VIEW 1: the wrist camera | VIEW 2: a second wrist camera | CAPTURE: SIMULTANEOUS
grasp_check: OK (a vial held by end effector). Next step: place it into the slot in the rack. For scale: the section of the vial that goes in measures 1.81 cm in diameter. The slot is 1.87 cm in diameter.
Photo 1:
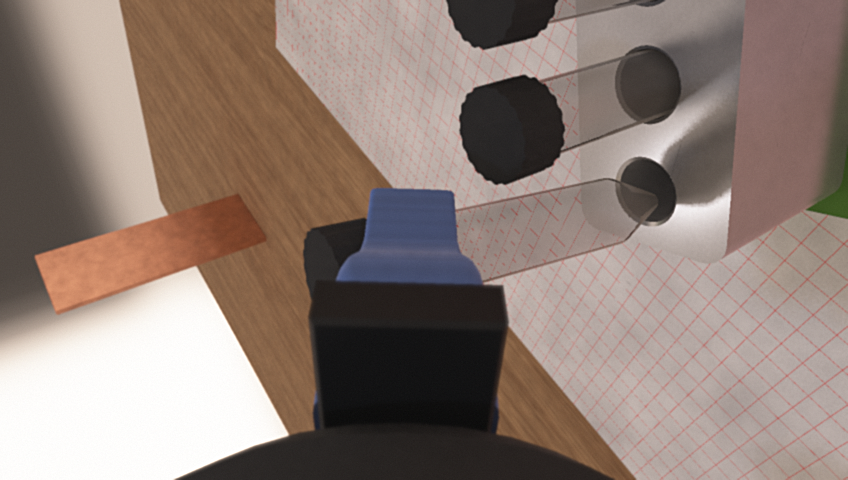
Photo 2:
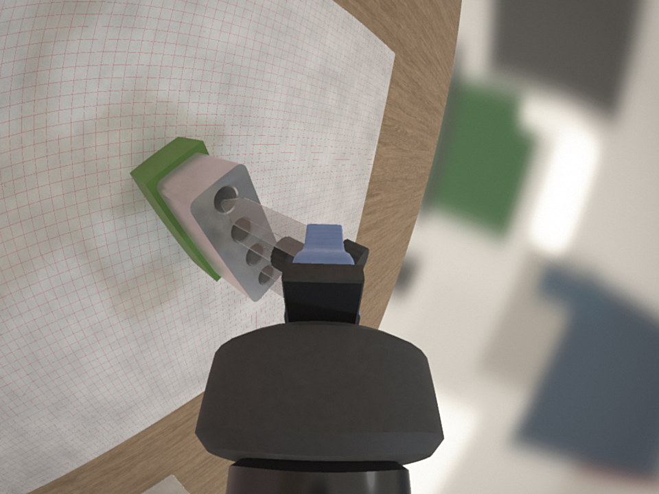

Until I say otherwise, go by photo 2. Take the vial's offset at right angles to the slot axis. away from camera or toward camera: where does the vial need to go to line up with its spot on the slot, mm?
away from camera, 3.0 mm
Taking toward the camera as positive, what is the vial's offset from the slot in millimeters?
3.0 mm
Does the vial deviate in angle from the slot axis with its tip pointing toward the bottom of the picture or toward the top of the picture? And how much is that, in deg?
0 degrees
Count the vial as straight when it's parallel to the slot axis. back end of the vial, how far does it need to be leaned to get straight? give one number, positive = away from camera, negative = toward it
-8°
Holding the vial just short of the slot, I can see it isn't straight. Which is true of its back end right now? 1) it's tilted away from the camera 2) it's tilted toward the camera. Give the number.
1
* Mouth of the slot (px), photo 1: (644, 192)
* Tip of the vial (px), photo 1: (651, 201)
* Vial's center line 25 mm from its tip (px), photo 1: (585, 217)
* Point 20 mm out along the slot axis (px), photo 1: (596, 213)
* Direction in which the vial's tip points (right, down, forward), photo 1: [0.86, -0.20, 0.47]
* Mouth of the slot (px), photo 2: (226, 199)
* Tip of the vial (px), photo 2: (223, 203)
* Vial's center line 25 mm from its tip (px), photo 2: (249, 216)
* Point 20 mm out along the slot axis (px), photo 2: (244, 208)
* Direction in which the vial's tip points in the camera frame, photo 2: [-0.86, -0.40, 0.32]
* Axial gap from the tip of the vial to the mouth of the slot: 2.2 mm
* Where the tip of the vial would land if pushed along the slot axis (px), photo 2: (221, 202)
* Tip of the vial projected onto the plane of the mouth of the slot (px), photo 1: (656, 198)
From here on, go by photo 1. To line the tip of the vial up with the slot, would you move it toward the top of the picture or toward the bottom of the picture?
Up
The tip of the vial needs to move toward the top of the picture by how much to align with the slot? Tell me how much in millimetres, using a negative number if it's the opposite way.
3.1
